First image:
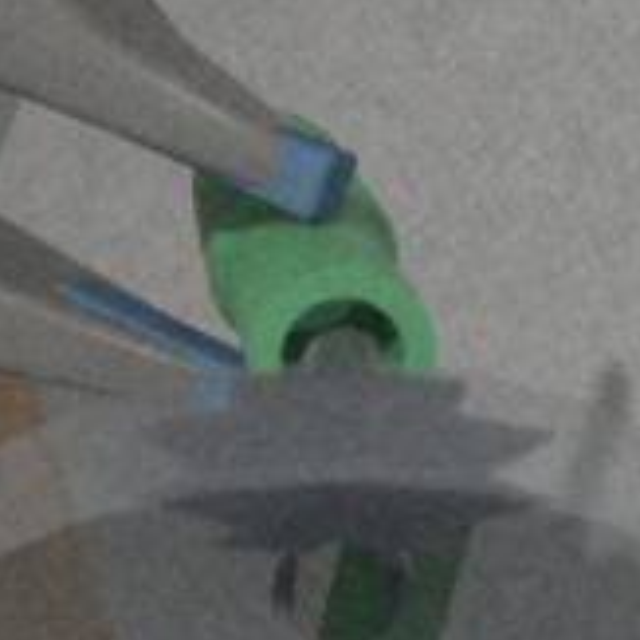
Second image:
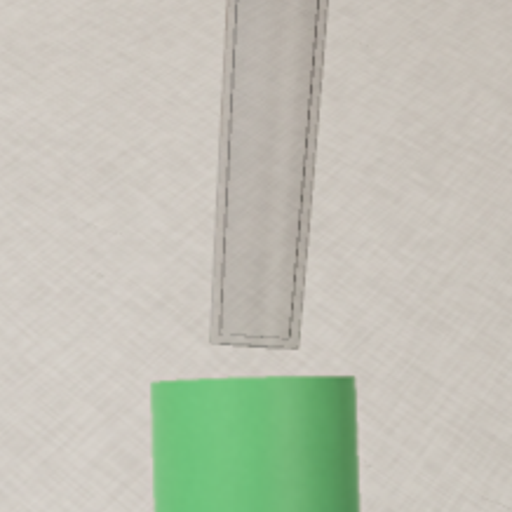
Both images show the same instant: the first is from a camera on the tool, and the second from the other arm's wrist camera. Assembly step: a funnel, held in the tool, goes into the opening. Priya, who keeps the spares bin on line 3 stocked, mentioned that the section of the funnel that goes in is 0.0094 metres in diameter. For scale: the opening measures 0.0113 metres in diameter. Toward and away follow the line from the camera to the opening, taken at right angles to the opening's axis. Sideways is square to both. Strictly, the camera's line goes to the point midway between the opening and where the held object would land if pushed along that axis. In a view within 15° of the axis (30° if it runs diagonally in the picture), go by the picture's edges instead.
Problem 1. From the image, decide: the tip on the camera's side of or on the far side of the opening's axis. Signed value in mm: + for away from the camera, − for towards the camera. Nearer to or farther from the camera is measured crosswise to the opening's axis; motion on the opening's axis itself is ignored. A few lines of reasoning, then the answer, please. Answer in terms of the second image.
The second image: tip at (254, 346), opening at (253, 380)
The first image: tip at (343, 368), opening at (342, 358)
Let g be the gap along the axis, d the offset away from the second image's camera, and s the offset to the right in the second image
s ≈ 0.2 mm
In the second image it looks 2.9 mm out along the axis: 1.0 g - 0.03 d = 2.9
In the first image it looks -0.3 mm across the axis (right is positive): 0.73 d - 0.68 s = -0.3
Solving: g = 2.9 mm, d = -0.2 mm
So: -0.2
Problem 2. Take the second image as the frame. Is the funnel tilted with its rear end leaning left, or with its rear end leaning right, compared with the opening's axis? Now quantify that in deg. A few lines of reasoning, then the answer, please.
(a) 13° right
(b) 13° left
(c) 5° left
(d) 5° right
Tip at (254, 346)
20 mm back along its center line: (270, 109)
If it were straight, that would be at (247, 114)
The difference has a component of 22.5 px right
At about 11.68 px/mm, that's 22.5 / 11.68 = 1.9 mm
Its rear end leans asin(1.9 / 20) = 5° that way, so its tip points left
So: d
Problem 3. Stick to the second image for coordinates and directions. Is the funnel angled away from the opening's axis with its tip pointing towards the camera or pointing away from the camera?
away
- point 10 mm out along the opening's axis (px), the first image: (357, 392)
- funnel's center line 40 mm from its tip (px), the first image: (343, 579)
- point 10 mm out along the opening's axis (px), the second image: (249, 261)
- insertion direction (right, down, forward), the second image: [0.03, 0.99, -0.15]
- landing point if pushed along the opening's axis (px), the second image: (255, 380)
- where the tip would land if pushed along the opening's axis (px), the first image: (339, 359)
